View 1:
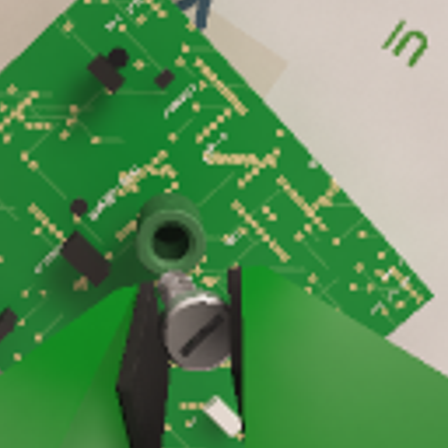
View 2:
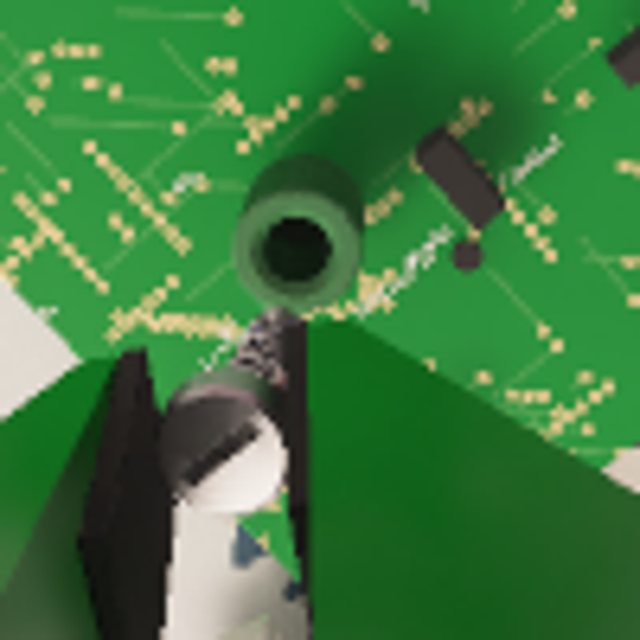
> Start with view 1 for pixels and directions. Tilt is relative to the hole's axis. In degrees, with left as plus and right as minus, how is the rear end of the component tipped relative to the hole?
-6.7°

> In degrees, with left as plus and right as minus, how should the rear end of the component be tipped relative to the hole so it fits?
+6.7°

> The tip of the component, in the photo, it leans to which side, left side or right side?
left
